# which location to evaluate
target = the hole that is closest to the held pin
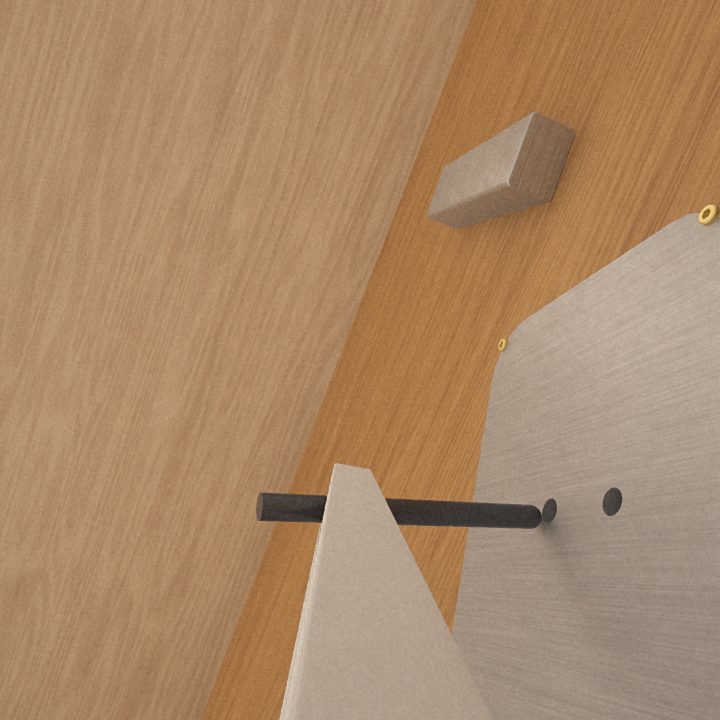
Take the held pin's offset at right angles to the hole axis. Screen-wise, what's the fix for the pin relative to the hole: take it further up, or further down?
Take it further up on the screen.

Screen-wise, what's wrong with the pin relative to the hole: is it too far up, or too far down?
It's too far down on the screen.

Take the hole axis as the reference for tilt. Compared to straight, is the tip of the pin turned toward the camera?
No

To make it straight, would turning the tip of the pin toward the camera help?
Yes

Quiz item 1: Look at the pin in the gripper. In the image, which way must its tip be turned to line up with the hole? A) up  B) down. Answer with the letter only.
B

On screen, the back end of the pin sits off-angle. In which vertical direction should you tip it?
Up

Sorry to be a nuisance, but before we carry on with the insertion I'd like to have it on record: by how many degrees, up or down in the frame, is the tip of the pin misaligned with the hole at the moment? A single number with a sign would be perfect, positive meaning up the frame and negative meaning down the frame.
+12°

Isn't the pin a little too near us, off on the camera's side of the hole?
No
